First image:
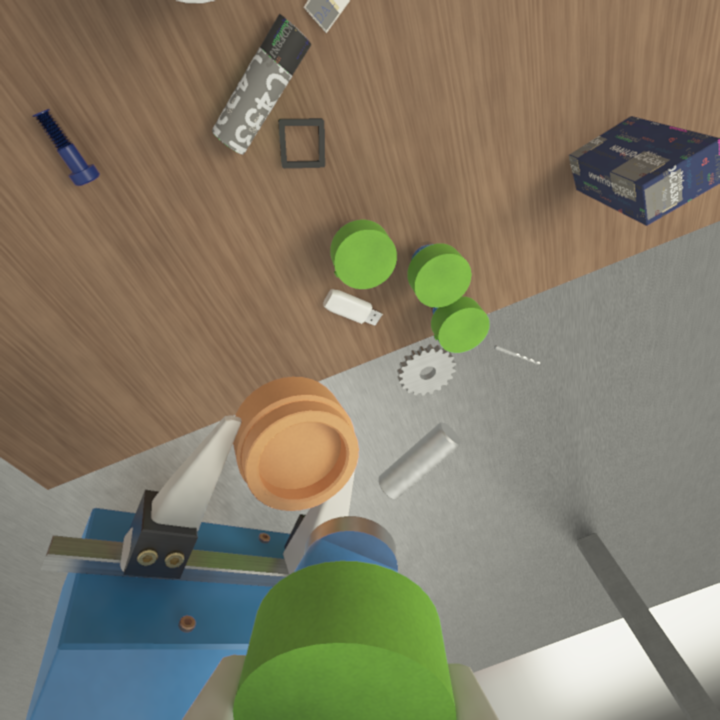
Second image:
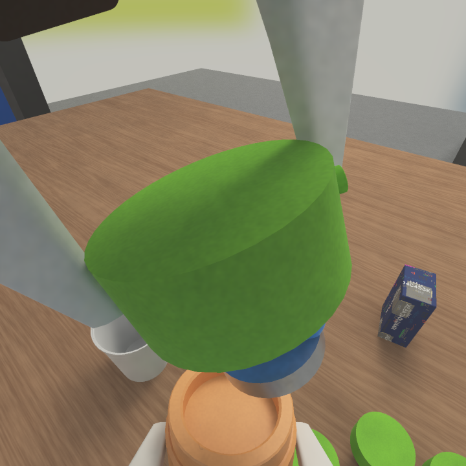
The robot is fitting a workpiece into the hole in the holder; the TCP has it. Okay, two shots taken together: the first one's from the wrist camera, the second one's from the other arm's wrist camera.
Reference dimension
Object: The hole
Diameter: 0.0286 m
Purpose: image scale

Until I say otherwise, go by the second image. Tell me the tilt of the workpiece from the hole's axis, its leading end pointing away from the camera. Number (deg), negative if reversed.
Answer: 10

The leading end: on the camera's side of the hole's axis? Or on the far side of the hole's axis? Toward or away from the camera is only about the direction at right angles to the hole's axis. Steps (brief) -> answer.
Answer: The second image: leading end at x=274, y=352, hole at x=230, y=399
The first image: leading end at x=351, y=542, hole at x=304, y=463
Let g be the gap along the axis, d the offset away from the second image's camera, and s the offset to the right in the second image
s ≈ 11.2 mm
In the second image it looks 9.8 mm out along the axis: 0.6 g + 0.8 d - 0.08 s = 9.8
In the first image it looks 25.3 mm out along the axis: 0.61 g - 0.52 d + 0.6 s = 25.3
Solving: g = 25.5 mm, d = -5.8 mm
Final answer: Camera's side
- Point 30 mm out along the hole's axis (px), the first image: x=333, y=529
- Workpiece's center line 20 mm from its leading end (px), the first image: x=348, y=605
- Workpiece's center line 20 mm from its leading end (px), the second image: x=249, y=295
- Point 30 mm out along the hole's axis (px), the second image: x=230, y=319
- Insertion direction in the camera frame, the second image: [0.00, 0.92, 0.39]
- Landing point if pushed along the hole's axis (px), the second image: x=269, y=422
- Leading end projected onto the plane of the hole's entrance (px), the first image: x=324, y=486

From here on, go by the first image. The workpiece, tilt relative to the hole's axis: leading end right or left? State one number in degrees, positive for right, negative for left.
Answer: 20
